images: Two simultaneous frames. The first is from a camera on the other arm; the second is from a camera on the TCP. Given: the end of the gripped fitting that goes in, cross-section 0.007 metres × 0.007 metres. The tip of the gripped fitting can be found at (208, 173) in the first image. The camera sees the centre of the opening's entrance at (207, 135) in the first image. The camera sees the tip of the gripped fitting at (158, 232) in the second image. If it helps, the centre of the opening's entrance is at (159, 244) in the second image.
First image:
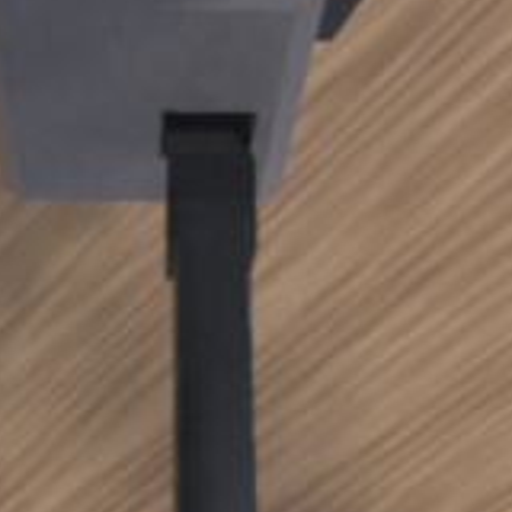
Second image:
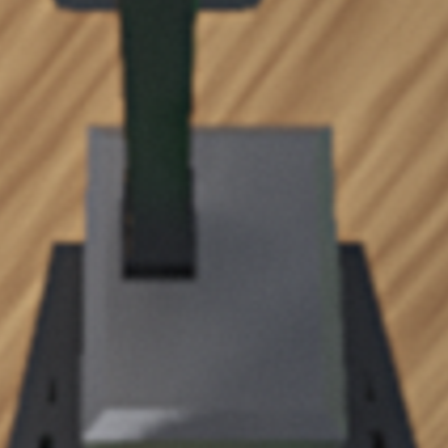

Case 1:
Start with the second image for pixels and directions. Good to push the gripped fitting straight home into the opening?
Yes. It's lined up and straight, so slide it straight in.
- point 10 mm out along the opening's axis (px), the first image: (208, 243)
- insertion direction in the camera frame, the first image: [0.02, -0.91, 0.42]
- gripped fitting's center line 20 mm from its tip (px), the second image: (157, 151)
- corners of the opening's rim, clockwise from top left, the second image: (121, 209), (196, 209), (197, 280), (121, 280)
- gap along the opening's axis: 3.5 mm
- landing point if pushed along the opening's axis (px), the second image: (158, 244)
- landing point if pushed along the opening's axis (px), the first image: (208, 136)

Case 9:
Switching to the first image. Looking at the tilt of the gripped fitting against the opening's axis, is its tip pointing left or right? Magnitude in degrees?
0°
